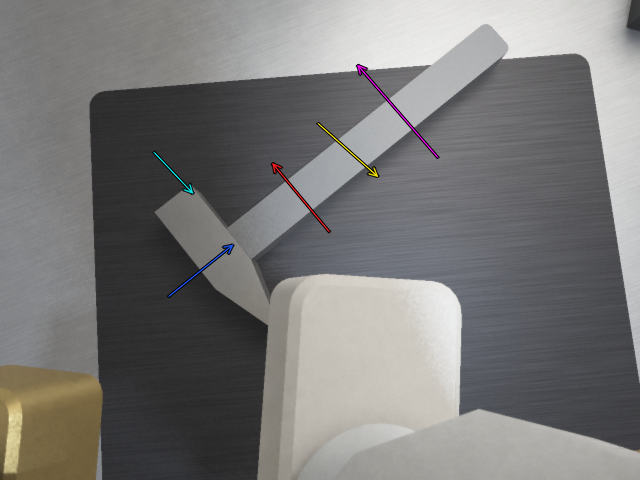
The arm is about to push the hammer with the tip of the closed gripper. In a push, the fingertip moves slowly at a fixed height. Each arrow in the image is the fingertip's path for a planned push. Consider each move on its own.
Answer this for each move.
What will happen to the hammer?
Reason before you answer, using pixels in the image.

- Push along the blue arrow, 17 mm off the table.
Center of mass: [238, 240]
Path: [168, 296] to [232, 245]
The line of the push goes through the center of mass.
That leaves almost no lever to turn it.
Answer: It slides along with almost no turn.

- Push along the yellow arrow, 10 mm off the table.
Center of mass: [238, 240]
Path: [318, 123] to [377, 176]
Looking along the push, its line passes 104 mm left of the center of mass.
Pushing on the left turns it clockwise.
Answer: It slides, and turns clockwise by about 25° (seen from above).
